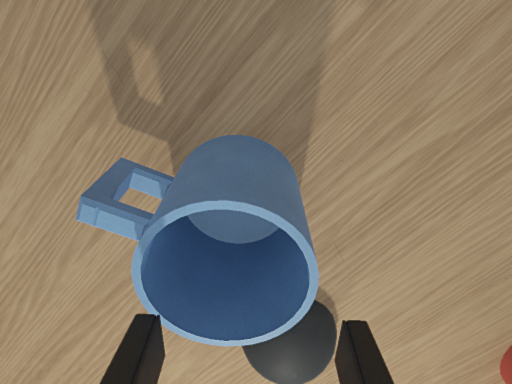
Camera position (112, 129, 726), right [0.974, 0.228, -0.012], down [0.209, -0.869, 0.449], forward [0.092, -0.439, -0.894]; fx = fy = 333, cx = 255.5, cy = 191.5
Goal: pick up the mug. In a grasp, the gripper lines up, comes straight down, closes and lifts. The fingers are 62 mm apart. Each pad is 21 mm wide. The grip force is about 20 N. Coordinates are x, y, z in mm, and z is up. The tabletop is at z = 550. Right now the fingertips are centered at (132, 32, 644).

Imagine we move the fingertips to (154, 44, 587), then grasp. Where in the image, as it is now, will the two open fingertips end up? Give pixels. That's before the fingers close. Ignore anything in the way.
(239, 231) and (363, 235)

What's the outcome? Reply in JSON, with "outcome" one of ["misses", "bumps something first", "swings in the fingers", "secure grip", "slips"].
{"outcome": "secure grip"}

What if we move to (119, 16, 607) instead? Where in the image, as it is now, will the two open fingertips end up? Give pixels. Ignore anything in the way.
(152, 287) and (283, 291)

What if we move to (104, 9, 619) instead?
(109, 313) and (248, 317)
